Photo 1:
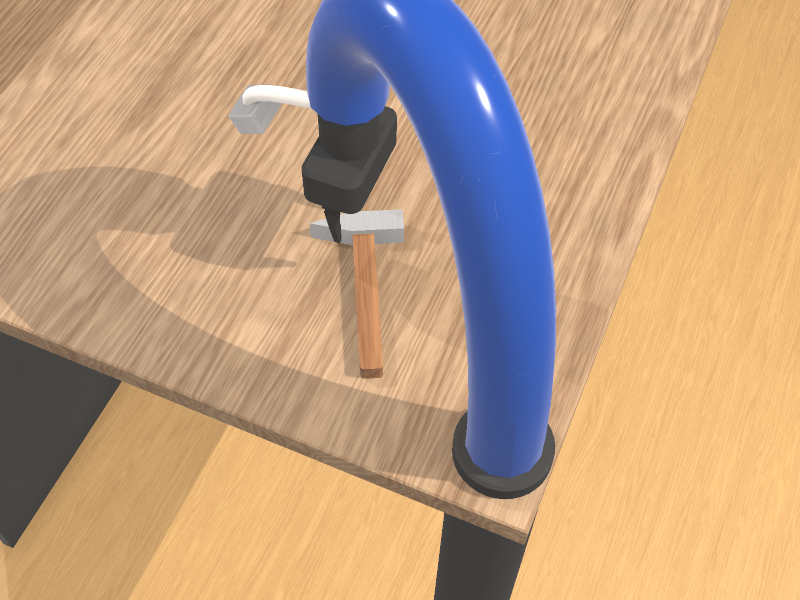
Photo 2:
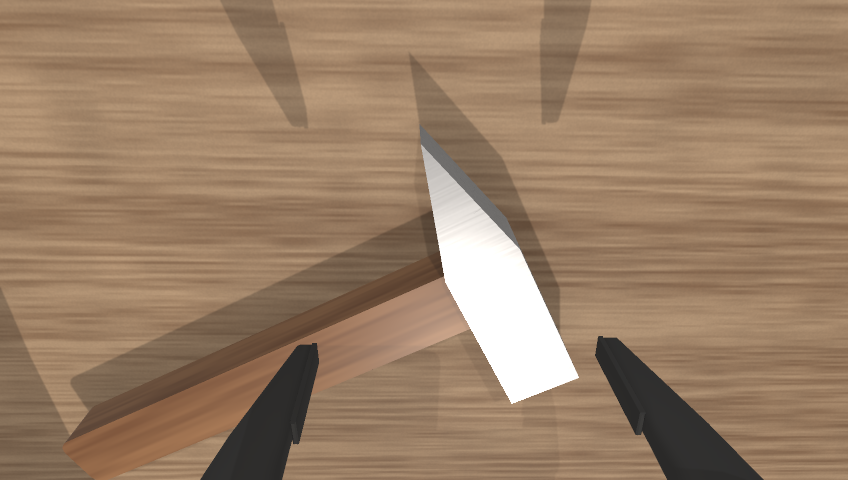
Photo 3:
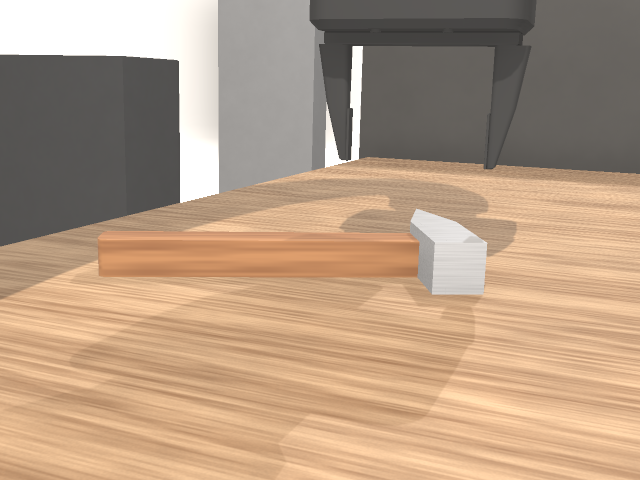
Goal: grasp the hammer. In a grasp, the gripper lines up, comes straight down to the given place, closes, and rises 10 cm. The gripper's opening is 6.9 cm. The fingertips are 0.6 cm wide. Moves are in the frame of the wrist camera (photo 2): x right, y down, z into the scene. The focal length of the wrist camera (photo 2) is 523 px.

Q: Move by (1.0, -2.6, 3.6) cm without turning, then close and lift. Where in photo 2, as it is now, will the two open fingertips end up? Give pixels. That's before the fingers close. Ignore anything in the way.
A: (371, 245) and (589, 241)

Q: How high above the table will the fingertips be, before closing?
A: 1.0 cm

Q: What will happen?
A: It's held firmly, and lifts cleanly.

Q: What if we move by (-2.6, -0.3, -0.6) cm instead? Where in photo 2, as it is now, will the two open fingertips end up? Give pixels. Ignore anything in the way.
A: (201, 345) and (495, 338)

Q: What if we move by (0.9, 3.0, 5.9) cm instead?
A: (376, 400) and (568, 395)

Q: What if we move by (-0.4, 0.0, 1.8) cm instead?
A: (316, 338) and (560, 333)
